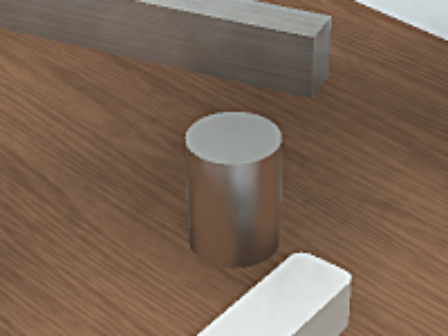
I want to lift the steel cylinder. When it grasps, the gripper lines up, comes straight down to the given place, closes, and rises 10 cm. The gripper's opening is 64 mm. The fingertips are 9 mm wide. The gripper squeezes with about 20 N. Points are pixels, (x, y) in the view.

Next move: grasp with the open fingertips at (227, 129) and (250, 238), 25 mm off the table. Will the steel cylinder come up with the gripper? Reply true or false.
true
